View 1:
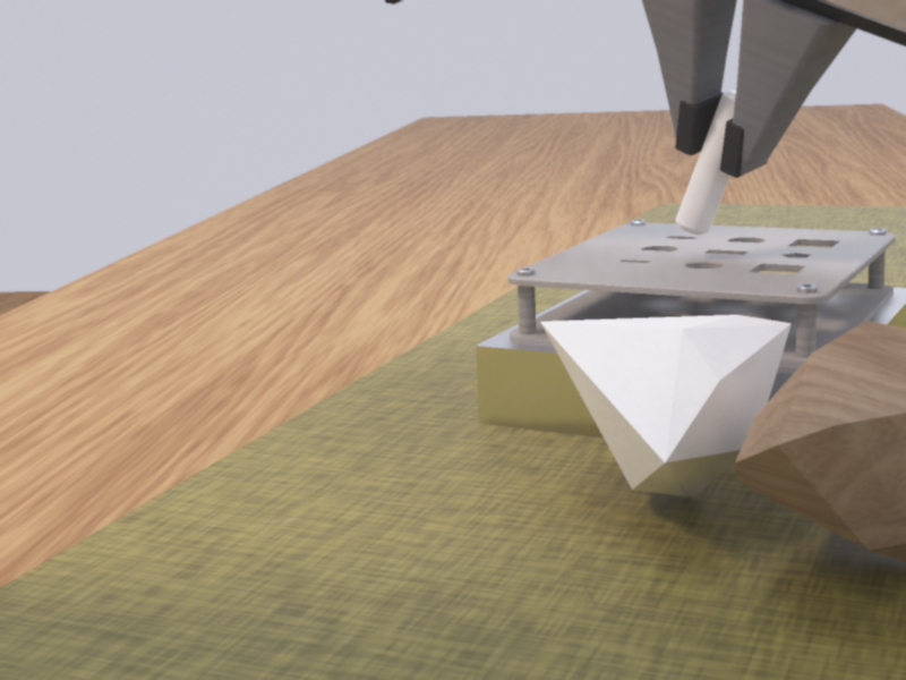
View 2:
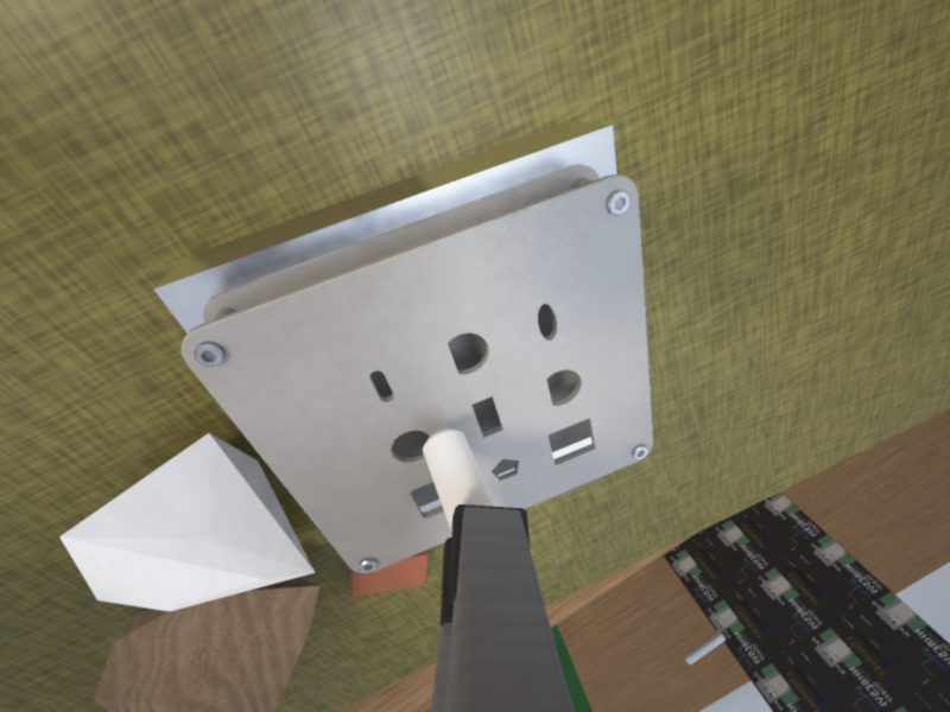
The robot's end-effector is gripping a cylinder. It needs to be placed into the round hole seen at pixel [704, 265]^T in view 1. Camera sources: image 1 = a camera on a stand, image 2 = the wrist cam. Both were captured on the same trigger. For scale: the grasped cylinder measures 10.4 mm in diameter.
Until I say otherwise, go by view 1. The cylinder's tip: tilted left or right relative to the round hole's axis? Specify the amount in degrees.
20.1° left
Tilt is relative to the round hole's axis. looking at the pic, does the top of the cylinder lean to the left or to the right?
right
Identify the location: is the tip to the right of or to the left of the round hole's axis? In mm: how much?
4.0 mm left
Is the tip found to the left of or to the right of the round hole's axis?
Left
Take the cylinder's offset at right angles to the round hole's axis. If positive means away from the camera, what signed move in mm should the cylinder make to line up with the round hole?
-10.3 mm
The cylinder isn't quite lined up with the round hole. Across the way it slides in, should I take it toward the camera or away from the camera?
toward
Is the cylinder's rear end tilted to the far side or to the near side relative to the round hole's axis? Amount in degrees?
4.2° to the near side
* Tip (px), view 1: (690, 230)
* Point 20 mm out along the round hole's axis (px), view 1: (704, 195)
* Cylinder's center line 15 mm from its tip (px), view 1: (708, 182)
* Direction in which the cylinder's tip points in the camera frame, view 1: [-0.29, 0.89, 0.35]
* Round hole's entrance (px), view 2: (412, 447)
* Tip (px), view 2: (441, 437)
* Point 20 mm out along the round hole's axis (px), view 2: (425, 507)
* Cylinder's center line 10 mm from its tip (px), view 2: (456, 474)
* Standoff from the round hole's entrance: 8.4 mm
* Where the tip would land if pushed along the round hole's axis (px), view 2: (435, 416)
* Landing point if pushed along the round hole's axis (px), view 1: (690, 258)
